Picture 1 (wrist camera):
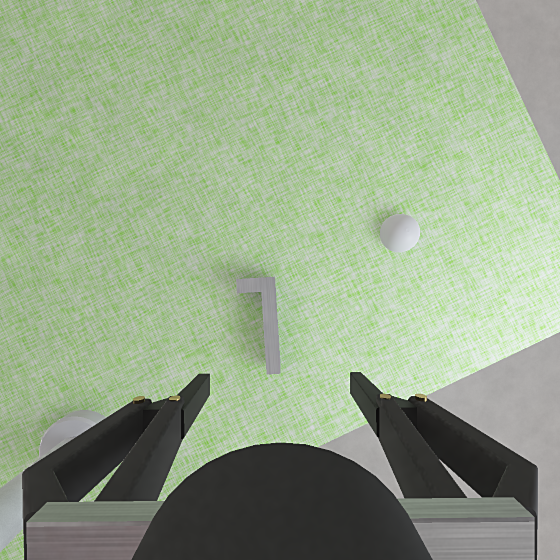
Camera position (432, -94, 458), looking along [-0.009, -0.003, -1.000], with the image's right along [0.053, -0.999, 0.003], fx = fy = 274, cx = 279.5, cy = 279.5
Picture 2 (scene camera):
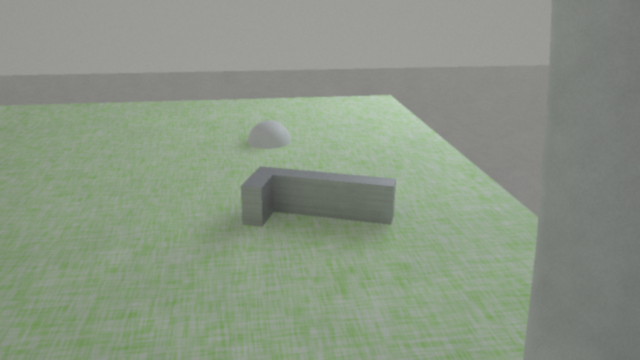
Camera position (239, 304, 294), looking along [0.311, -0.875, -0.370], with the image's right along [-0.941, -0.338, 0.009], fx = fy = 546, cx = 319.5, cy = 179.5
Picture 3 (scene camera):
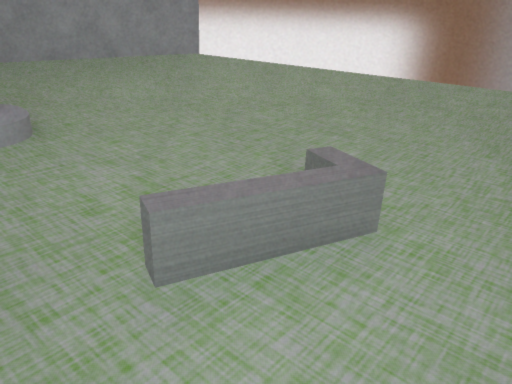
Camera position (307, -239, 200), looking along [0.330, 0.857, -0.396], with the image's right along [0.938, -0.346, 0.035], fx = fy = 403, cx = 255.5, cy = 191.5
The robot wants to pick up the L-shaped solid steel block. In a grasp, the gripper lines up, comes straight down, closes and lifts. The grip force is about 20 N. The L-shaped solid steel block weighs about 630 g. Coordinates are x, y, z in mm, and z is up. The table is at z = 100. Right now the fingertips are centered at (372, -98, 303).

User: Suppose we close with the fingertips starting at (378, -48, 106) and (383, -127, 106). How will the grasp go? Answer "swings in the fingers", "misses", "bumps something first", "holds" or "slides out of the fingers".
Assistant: holds
